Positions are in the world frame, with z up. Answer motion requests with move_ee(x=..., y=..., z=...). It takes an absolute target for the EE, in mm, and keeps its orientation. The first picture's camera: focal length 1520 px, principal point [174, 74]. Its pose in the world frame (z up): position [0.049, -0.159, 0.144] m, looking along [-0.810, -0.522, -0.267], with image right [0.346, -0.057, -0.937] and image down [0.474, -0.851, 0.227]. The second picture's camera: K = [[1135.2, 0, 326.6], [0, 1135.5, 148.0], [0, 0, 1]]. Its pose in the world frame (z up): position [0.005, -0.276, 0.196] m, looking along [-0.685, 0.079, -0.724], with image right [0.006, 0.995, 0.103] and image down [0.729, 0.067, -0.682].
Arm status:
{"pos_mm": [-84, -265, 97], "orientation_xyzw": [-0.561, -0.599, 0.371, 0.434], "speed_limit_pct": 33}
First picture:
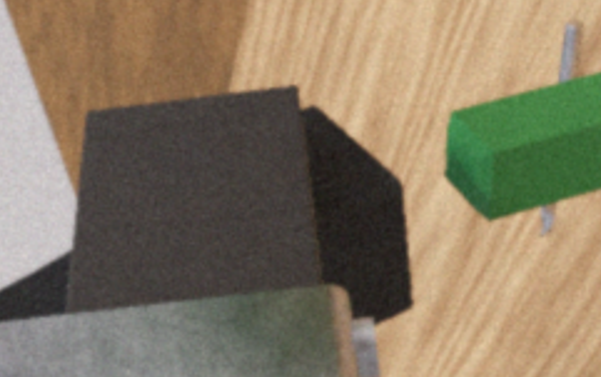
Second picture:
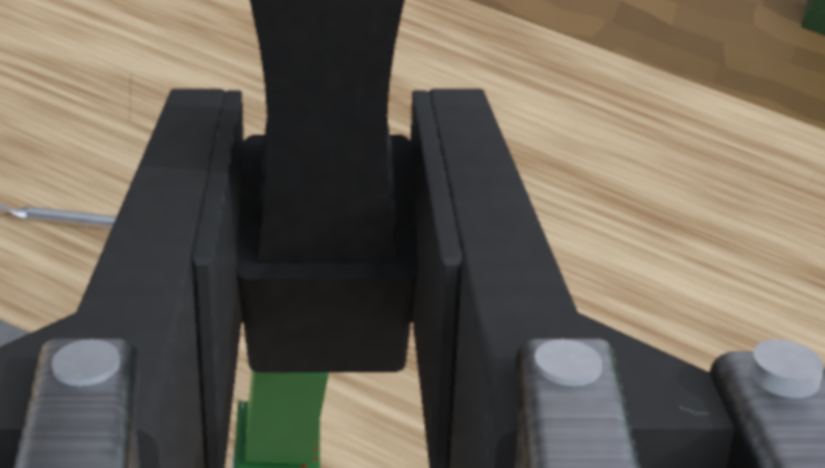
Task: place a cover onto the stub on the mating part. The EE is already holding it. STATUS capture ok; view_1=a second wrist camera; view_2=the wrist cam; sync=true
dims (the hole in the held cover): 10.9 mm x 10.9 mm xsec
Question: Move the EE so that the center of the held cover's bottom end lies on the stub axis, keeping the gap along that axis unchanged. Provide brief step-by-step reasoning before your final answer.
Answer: Now at [-84, -265, 97]
Move by [-5, -3, 0]
x: -84 - 5 = -89
y: -265 - 3 = -268
z: 97 + 0 = 97
Answer: move_ee(x=-89, y=-268, z=97)
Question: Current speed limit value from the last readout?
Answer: 33%
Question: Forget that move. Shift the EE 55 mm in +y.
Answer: move_ee(x=-84, y=-210, z=97)
